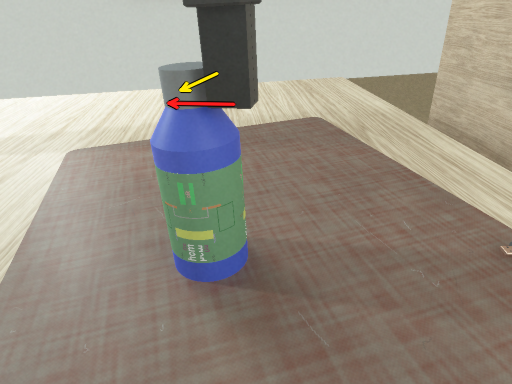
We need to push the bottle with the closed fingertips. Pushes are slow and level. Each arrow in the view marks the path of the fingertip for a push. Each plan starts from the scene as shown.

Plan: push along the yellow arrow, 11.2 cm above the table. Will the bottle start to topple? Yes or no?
Yes

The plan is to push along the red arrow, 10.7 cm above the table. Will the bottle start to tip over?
Yes
